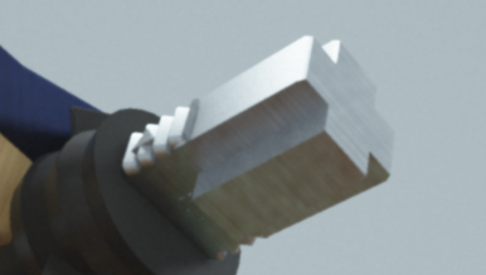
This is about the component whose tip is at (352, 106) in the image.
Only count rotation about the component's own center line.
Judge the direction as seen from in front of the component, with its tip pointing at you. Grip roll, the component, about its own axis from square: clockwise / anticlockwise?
clockwise
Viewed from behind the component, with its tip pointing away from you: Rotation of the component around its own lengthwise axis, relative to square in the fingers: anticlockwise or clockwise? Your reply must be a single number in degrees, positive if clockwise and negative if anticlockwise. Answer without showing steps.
-24
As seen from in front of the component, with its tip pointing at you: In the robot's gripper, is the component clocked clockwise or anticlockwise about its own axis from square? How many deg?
24° clockwise
